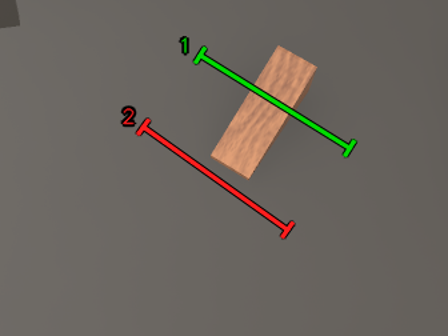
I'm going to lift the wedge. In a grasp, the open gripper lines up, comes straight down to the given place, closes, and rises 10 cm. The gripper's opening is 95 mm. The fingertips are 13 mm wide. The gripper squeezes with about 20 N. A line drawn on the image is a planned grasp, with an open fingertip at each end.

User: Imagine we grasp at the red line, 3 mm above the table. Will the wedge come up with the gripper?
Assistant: No
